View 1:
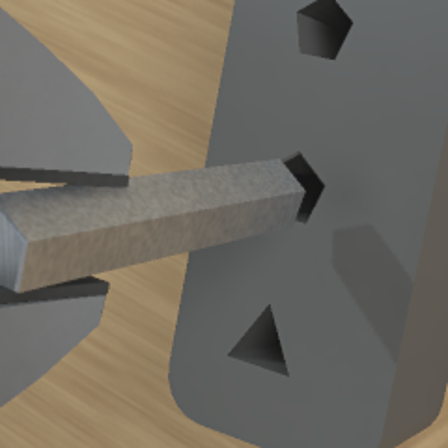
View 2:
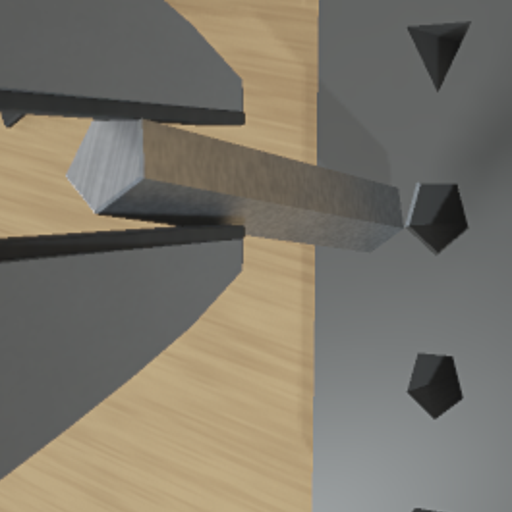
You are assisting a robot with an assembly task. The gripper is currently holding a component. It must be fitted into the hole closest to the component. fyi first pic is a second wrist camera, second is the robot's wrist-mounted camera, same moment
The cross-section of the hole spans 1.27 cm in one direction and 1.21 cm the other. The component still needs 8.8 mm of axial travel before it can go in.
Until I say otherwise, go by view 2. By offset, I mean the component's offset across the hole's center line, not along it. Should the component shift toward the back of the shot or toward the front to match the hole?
Toward the front
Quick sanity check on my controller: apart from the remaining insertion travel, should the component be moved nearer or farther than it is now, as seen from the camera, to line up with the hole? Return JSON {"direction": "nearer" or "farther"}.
{"direction": "nearer"}
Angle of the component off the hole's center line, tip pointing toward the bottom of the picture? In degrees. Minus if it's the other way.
10
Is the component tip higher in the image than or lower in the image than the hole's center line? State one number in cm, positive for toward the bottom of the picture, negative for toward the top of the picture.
-0.02
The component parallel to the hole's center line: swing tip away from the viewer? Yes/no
No
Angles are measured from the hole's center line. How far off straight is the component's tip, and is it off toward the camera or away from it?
5°, away from the camera
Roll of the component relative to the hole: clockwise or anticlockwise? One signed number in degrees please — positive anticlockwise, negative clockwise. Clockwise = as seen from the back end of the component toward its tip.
0
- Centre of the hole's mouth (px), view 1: (291, 189)
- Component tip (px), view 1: (279, 193)
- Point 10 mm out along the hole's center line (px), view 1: (252, 187)
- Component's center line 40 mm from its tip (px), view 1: (17, 240)
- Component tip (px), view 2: (377, 216)
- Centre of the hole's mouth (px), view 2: (436, 214)
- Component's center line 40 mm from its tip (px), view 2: (129, 165)
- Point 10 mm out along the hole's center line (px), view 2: (393, 217)
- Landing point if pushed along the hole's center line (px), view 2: (415, 214)
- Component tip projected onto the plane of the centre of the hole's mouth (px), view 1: (312, 194)
